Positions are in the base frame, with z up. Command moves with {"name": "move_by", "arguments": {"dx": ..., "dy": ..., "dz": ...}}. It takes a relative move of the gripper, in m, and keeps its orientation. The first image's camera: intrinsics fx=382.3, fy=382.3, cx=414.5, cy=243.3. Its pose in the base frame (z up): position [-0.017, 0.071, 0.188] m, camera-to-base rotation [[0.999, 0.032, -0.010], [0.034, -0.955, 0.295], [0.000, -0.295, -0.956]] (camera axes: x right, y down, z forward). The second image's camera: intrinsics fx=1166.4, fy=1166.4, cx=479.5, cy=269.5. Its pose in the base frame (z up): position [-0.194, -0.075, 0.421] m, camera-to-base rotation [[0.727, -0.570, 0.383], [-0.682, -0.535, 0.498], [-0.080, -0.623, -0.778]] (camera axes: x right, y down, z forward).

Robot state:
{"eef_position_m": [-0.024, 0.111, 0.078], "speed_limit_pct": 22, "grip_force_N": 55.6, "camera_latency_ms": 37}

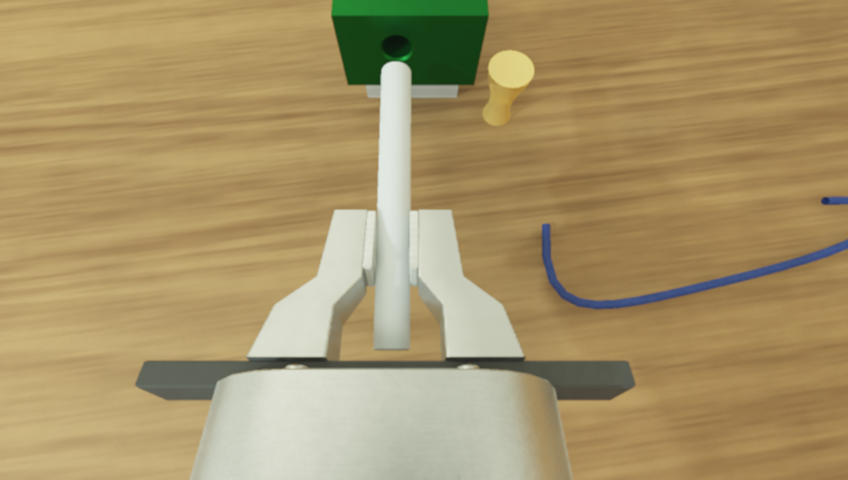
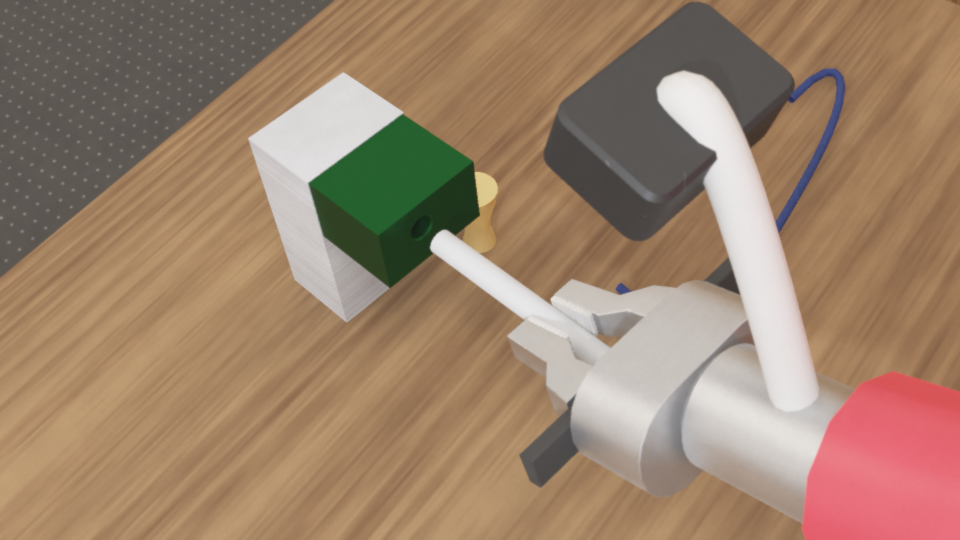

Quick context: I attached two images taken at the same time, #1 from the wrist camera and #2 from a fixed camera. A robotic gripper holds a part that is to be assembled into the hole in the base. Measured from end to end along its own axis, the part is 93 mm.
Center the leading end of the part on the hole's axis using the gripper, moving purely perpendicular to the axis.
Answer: {"name": "move_by", "arguments": {"dx": 0.000, "dy": 0.000, "dz": 0.000}}
